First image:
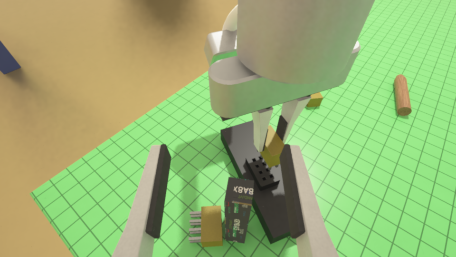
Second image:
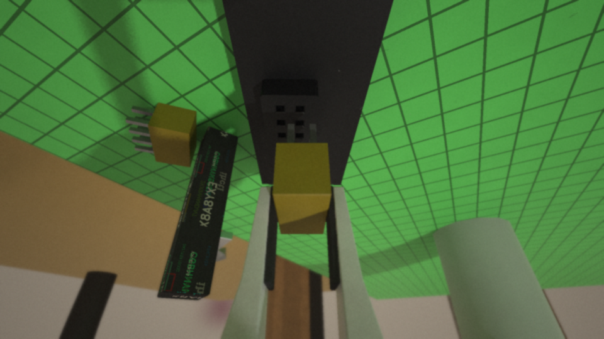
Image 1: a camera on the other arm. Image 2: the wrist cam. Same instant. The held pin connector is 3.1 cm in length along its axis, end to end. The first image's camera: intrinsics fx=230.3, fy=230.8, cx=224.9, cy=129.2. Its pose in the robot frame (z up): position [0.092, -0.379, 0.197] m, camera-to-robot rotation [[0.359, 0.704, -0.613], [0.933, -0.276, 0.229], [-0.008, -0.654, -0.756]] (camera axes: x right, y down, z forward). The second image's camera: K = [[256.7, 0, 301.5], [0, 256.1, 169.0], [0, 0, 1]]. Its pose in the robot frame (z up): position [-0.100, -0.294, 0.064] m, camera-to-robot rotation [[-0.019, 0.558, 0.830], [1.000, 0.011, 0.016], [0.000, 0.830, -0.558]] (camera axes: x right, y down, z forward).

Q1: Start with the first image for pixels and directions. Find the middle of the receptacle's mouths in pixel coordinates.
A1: x=262, y=167

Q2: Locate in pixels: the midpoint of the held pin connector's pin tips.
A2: x=267, y=158

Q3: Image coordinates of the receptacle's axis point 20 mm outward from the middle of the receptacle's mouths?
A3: x=264, y=157

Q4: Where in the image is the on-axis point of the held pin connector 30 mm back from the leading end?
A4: x=271, y=140

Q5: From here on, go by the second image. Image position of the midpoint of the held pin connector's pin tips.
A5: x=302, y=146

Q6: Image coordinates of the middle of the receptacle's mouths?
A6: x=290, y=130

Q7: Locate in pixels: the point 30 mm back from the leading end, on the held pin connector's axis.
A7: x=301, y=214

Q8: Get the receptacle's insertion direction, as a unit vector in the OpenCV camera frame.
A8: [0.00, -0.83, 0.56]

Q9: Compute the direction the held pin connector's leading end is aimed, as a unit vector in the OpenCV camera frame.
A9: [0.00, -0.83, 0.56]

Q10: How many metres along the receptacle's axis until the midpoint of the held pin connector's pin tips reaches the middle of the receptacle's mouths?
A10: 0.011 m

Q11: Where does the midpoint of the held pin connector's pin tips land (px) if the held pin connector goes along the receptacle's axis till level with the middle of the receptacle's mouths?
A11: x=302, y=126

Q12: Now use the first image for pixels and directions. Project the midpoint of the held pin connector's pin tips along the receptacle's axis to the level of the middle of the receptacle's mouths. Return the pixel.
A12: x=265, y=164

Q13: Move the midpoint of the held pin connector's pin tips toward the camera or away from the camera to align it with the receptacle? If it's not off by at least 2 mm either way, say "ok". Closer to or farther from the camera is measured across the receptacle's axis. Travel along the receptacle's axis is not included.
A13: toward

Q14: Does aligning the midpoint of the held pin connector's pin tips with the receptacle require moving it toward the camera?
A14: yes

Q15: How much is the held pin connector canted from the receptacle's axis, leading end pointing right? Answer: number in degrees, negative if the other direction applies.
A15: 0.0

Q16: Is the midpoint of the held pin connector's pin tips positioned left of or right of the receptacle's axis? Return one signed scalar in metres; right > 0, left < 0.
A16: 0.003

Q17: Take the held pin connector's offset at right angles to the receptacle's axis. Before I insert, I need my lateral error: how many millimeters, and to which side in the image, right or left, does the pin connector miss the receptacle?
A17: 3 mm, right
